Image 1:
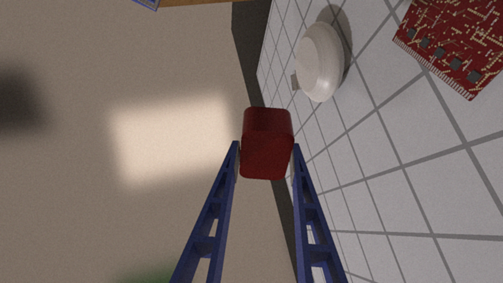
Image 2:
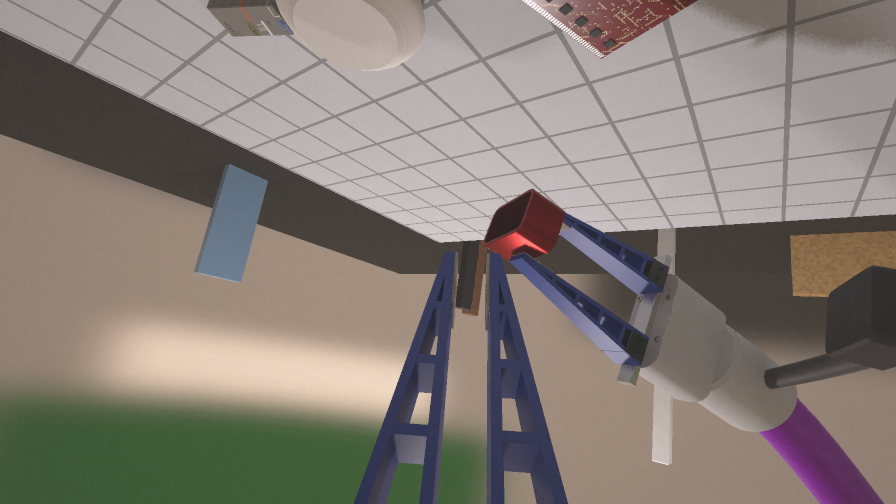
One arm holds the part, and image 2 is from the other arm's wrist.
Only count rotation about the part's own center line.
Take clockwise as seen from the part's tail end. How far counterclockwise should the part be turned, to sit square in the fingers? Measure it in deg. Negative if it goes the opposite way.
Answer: +5
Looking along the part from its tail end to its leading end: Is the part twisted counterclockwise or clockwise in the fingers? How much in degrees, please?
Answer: clockwise, 5°
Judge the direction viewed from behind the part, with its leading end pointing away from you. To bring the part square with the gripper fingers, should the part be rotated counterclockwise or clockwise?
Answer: counterclockwise
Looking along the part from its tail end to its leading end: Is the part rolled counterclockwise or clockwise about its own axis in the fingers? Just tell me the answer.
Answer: clockwise
